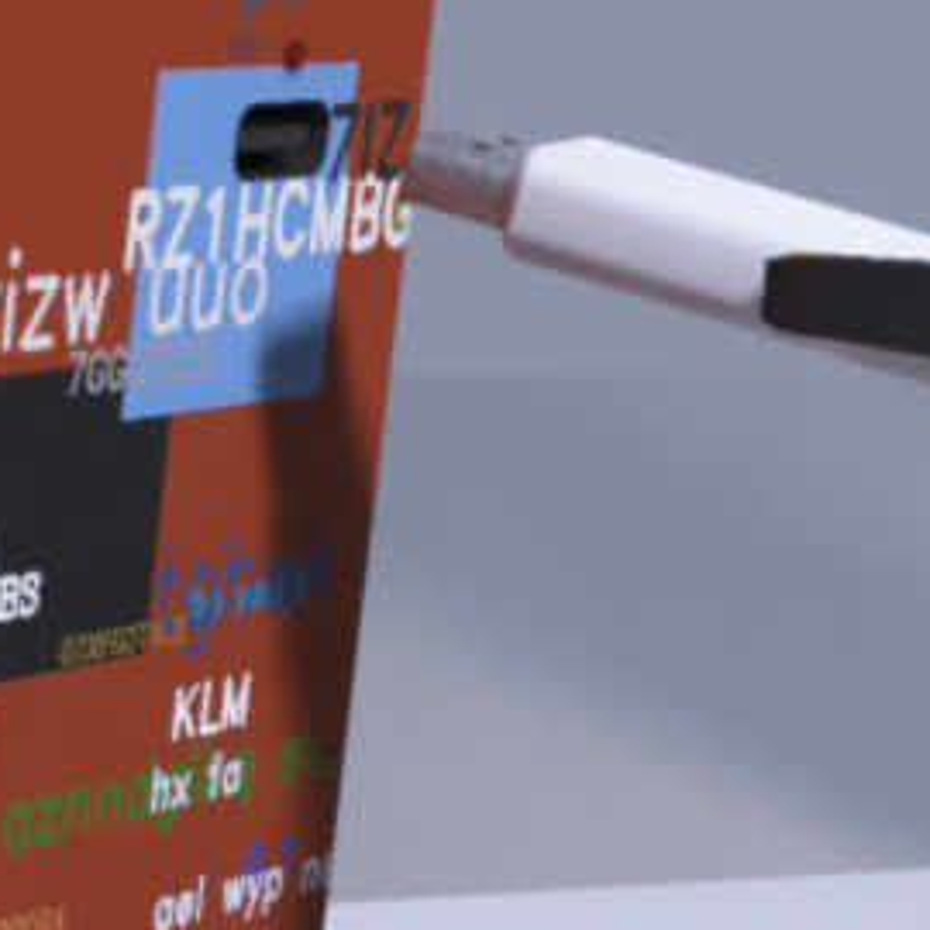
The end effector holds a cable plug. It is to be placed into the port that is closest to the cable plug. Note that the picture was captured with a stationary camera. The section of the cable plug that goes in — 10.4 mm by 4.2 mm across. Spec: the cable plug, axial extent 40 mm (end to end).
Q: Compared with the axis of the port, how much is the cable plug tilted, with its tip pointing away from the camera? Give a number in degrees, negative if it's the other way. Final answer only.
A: -9
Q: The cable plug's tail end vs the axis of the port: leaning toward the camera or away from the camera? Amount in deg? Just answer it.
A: Away, 9°
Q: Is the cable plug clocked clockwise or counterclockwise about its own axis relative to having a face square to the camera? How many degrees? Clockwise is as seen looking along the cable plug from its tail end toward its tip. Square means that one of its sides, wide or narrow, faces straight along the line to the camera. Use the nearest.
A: Counterclockwise, 10°
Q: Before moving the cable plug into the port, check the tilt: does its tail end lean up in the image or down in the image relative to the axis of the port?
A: Down
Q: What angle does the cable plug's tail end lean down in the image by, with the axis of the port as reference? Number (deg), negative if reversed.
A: 7
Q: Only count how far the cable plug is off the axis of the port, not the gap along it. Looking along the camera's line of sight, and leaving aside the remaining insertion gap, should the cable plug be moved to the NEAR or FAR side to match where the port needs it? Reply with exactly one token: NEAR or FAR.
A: FAR
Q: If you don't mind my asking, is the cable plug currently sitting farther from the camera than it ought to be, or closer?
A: closer
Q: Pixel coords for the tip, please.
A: (435, 162)
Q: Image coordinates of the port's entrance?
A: (282, 140)
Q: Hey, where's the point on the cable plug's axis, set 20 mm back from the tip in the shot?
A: (746, 255)
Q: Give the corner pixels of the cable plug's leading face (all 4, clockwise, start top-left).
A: (410, 133), (476, 123), (459, 189), (393, 201)
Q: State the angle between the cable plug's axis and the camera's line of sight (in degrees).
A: 70°
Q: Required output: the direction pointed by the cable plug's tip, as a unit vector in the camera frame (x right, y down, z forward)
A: [-0.84, -0.32, 0.44]
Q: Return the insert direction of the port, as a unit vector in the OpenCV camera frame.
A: [-0.78, -0.21, 0.59]
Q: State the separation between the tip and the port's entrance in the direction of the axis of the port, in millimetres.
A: 11.1 mm
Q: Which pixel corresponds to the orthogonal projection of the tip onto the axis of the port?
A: (441, 165)
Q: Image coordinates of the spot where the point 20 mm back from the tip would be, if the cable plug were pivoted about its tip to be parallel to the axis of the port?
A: (738, 210)
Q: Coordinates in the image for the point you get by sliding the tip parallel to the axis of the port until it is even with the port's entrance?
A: (276, 137)
